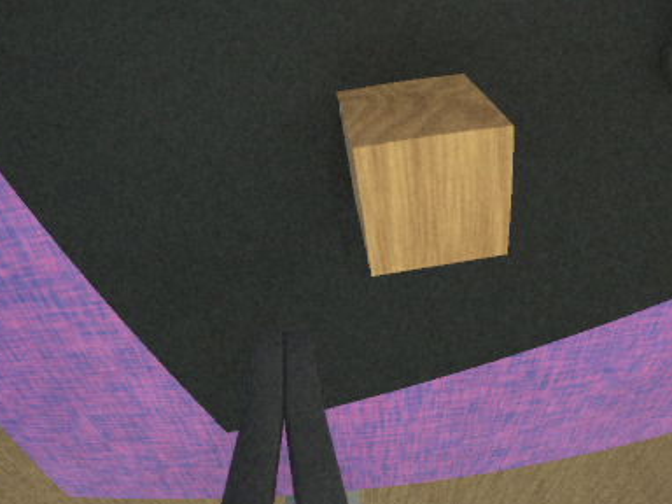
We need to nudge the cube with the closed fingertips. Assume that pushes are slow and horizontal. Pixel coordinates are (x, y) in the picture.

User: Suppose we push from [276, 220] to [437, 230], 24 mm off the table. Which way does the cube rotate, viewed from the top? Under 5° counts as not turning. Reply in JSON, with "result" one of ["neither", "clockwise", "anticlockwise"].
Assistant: {"result": "anticlockwise"}

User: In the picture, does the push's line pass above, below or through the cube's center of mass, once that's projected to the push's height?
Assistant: Below it

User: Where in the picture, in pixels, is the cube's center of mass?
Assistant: [421, 168]

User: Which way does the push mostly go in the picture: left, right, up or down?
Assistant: right
